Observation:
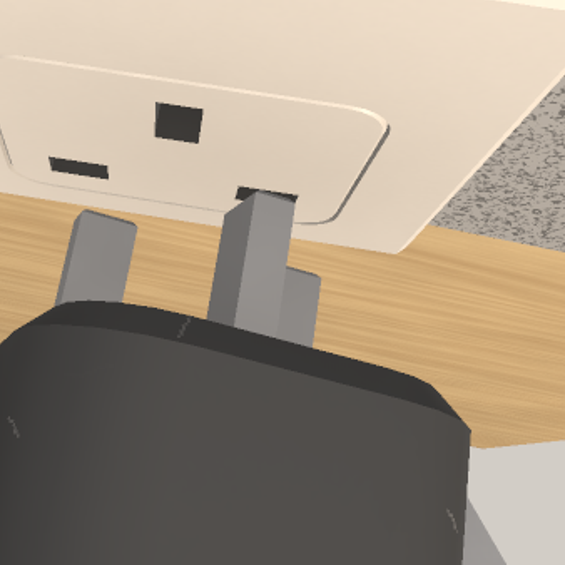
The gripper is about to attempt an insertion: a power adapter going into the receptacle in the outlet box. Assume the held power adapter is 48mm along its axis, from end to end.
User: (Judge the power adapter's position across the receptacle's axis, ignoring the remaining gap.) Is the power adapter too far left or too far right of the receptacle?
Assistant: right
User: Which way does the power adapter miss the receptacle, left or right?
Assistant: right
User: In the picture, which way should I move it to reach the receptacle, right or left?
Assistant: left
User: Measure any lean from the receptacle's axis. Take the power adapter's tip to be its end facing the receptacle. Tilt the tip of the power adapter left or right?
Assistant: Left
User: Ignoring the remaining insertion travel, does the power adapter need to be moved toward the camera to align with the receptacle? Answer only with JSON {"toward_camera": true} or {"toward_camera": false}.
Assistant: {"toward_camera": false}
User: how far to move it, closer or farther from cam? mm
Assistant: farther, 1.0 mm
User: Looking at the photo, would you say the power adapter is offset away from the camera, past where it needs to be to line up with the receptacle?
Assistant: No
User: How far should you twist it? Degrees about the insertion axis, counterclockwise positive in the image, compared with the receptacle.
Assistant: +16
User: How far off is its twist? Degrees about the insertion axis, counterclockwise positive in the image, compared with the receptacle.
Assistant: -16
